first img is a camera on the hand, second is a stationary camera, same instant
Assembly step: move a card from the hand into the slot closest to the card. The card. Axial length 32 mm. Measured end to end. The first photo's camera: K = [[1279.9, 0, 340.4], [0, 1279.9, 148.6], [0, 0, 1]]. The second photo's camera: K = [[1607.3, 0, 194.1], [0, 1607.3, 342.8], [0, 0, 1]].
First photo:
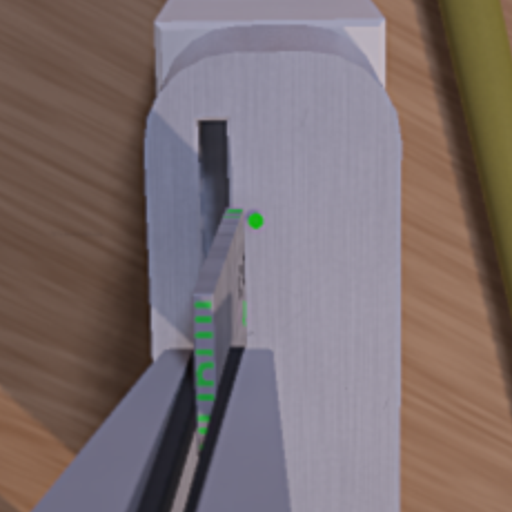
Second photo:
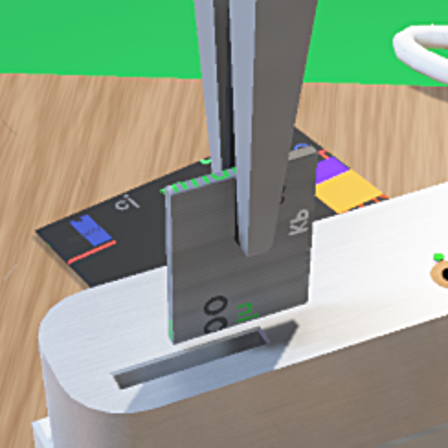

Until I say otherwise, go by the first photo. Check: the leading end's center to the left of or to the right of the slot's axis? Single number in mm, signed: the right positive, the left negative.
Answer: 3.7

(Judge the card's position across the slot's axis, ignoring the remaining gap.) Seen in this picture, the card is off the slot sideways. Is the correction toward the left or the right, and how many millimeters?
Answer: Toward the left, 3.7 mm

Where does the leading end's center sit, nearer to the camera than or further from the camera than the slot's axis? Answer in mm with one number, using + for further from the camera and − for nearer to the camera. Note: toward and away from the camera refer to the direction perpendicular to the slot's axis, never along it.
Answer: 9.4

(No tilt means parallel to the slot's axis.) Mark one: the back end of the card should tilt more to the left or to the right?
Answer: right

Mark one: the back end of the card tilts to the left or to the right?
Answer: left

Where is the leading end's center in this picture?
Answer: (237, 300)

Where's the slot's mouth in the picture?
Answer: (215, 221)

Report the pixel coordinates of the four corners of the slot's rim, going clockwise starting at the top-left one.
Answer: (197, 121), (227, 120), (232, 317), (203, 318)

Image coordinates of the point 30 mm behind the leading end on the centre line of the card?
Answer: (208, 399)

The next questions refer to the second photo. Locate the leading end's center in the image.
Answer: (238, 320)

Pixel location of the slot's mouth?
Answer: (190, 357)

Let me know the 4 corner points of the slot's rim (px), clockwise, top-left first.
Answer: (112, 373), (257, 328), (267, 341), (120, 388)

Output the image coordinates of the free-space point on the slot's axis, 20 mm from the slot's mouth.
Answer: (186, 260)

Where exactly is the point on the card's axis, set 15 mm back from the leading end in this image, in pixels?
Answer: (240, 253)

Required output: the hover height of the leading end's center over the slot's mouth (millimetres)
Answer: 2.2 mm

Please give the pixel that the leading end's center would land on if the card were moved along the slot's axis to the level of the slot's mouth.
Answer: (238, 330)

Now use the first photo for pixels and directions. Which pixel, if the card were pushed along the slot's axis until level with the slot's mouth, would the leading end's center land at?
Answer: (237, 294)
